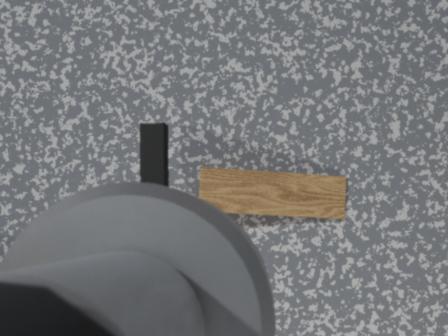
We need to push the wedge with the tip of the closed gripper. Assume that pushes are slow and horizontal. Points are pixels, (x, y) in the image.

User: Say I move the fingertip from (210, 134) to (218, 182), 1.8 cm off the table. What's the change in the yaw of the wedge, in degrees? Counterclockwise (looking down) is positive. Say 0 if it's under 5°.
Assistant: 13

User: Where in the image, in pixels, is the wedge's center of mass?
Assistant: (255, 192)

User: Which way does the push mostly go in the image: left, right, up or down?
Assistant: down
